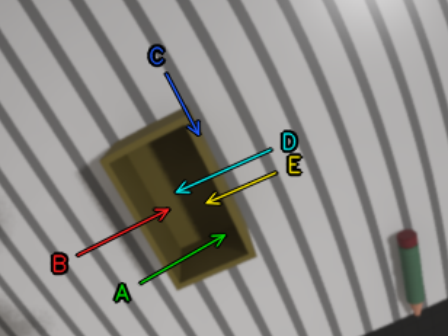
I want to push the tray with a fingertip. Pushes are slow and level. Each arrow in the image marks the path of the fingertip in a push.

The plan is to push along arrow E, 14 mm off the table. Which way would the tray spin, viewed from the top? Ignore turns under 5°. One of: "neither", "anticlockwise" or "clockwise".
clockwise
